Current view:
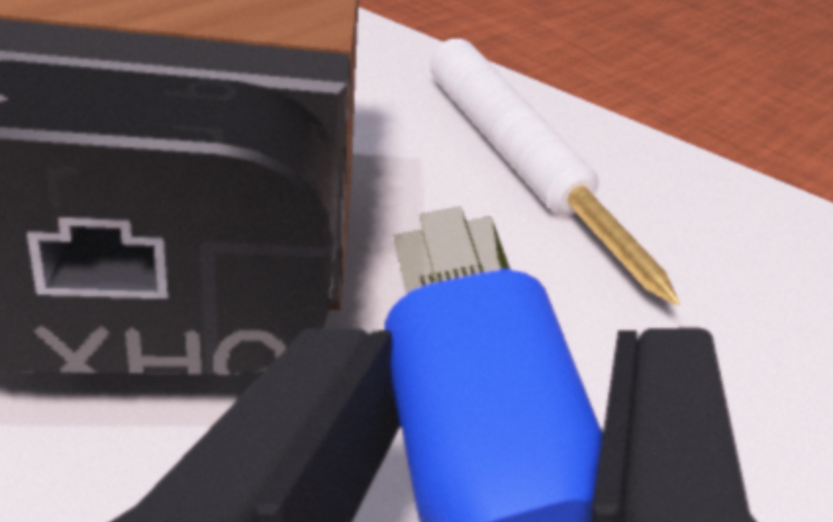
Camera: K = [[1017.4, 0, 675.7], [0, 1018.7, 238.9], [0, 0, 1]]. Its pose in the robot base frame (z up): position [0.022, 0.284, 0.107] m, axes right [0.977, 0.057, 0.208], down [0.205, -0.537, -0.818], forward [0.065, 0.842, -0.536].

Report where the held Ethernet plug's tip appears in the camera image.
(446, 246)
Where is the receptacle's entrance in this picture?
(99, 266)
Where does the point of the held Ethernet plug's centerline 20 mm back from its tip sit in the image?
(477, 355)
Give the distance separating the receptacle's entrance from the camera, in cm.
13.5 cm
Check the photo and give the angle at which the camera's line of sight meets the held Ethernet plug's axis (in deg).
37
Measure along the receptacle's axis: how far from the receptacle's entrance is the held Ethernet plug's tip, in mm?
3 mm
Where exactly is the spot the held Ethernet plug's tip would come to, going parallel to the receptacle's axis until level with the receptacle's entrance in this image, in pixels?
(445, 230)
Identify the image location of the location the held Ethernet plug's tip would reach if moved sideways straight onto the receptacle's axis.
(92, 284)
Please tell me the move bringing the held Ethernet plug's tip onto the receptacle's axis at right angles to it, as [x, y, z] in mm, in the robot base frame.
[-37.1, -10.4, -7.7]
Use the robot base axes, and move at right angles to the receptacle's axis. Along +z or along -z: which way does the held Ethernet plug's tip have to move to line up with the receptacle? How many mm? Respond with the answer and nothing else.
8 mm -z
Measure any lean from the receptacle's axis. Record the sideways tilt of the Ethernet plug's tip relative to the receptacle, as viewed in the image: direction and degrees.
Left, 8°
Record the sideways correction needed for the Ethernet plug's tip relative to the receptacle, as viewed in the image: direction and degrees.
Right, 8°
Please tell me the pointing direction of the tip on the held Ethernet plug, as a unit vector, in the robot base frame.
[-0.40, 0.92, -0.01]
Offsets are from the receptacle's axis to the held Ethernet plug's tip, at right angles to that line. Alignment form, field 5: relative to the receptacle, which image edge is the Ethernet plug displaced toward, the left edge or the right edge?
Right edge
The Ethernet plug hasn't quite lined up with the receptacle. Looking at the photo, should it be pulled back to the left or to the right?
It should be pulled back to the left.
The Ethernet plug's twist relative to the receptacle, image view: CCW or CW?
CCW
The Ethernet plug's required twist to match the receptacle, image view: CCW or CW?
CW
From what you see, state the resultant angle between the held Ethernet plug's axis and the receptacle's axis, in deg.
8
